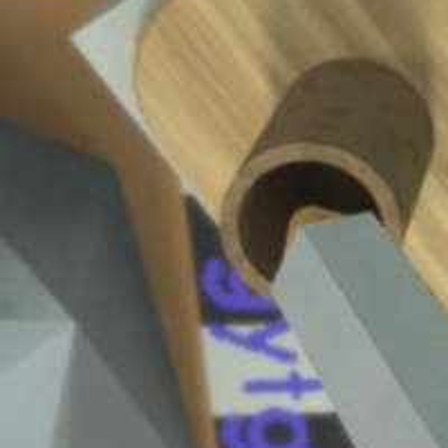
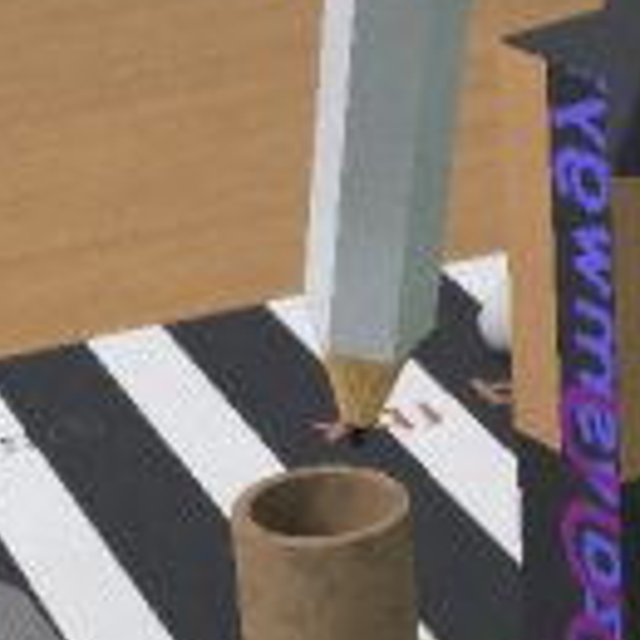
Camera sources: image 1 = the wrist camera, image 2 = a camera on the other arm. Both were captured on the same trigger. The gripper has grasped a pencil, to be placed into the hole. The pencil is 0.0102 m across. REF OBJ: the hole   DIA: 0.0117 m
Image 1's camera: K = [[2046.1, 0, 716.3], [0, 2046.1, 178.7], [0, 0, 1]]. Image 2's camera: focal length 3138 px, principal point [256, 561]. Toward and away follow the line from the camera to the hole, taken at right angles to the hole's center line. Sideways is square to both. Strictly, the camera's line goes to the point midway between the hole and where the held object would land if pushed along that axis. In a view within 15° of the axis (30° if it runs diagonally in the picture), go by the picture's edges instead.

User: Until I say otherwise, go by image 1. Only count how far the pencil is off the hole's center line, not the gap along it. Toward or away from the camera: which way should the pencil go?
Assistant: Away from the camera
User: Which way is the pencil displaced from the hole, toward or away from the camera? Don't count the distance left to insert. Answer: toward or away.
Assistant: toward
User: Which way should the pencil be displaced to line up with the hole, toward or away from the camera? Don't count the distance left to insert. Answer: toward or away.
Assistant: away
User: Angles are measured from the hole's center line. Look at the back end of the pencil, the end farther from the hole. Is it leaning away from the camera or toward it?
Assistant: Toward it
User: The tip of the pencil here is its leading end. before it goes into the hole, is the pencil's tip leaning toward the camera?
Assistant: no
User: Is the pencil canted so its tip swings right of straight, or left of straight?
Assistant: Left
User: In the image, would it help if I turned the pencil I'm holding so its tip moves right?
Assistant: Yes
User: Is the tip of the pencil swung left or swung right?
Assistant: It's swung left.
